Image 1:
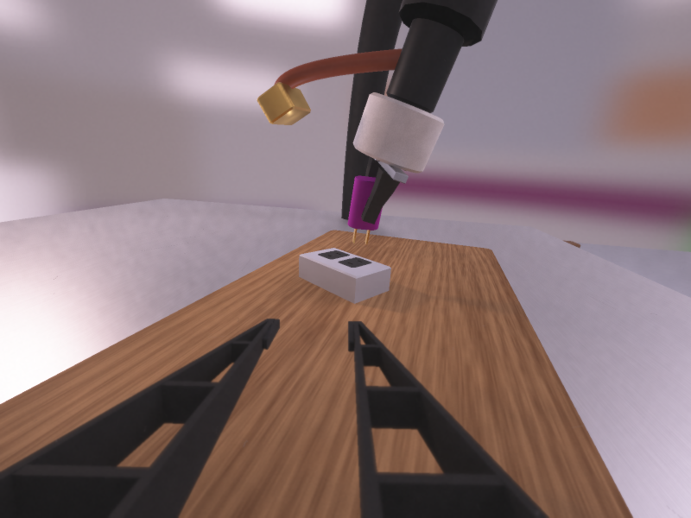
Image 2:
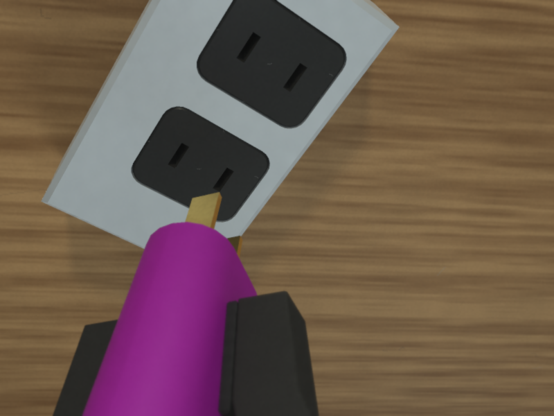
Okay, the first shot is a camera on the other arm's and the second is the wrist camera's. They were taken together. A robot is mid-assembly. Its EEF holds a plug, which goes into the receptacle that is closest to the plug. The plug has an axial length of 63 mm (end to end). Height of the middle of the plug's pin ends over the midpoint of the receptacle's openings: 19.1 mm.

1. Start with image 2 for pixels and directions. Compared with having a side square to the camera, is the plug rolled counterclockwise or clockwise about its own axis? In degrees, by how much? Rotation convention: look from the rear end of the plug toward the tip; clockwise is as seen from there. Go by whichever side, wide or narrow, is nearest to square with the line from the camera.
Counterclockwise, 32.3°
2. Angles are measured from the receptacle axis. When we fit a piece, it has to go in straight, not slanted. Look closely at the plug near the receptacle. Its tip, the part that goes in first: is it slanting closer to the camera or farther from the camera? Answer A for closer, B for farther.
A
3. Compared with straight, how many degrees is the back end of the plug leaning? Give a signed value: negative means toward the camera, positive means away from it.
+8.2°
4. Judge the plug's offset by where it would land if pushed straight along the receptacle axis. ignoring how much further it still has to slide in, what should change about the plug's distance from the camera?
make it closer
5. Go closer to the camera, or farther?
Closer.
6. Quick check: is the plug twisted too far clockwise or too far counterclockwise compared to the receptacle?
clockwise
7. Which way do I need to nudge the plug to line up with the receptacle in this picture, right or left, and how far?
Left, 4.1 mm
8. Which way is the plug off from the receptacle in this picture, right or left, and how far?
Right, 4.1 mm
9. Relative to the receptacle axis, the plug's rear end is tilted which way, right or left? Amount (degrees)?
Left, 9.1°
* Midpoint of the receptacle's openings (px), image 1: x=355, y=262
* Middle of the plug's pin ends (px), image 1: x=359, y=242
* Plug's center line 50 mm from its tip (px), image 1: x=368, y=193
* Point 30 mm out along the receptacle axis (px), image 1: x=356, y=232
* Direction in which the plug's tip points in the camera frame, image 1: [-0.15, 0.87, 0.47]
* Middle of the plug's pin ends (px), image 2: x=218, y=218
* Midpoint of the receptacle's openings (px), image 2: x=201, y=167
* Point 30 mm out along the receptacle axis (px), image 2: x=198, y=236
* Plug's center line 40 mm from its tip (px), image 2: x=181, y=372
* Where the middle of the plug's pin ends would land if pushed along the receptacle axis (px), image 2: x=217, y=177
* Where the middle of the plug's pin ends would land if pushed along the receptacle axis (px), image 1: x=358, y=261
